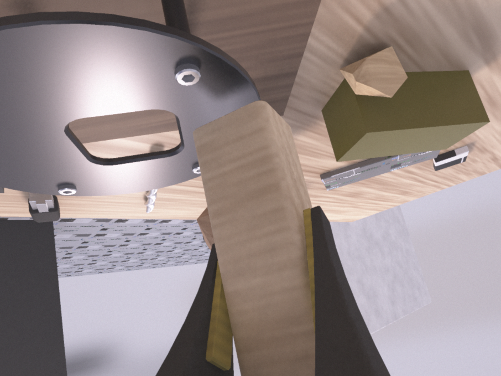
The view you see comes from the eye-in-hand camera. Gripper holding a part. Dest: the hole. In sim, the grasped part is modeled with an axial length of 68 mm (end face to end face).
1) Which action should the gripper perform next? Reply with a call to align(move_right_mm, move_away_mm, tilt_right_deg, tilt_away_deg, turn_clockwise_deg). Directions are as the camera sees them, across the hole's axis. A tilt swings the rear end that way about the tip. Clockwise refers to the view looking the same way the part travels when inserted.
align(-29.1, 14.0, 0, 0, 32)

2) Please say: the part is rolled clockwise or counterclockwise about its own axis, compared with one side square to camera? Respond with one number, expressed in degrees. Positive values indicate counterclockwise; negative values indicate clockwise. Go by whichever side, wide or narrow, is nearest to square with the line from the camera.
21.7
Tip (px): (243, 130)
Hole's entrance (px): (131, 140)
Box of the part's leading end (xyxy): [188, 96, 293, 155]
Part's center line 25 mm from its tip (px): (266, 225)
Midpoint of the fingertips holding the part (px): (269, 231)
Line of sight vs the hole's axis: 61.9°
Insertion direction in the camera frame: [-0.23, -0.95, 0.23]
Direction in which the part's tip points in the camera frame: [-0.23, -0.95, 0.23]
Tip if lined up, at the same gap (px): (135, 170)
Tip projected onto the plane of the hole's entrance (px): (236, 98)
